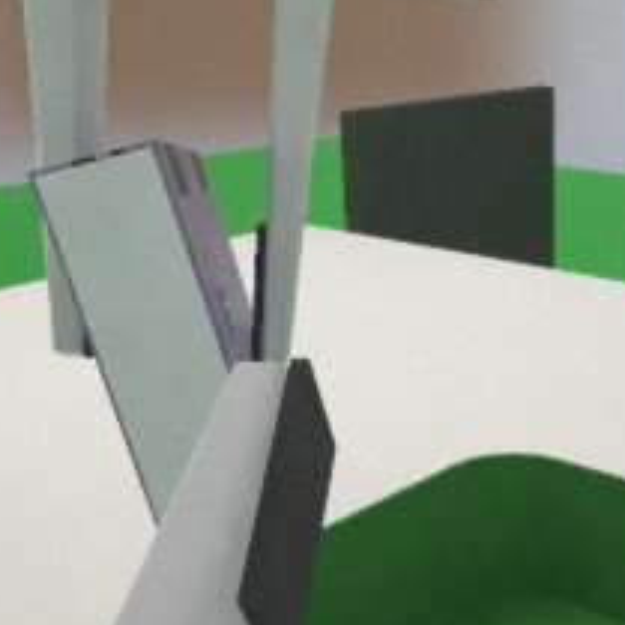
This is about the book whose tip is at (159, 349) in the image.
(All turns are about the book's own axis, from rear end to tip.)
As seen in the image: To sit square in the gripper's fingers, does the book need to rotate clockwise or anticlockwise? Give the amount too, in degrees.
clockwise, 20 deg
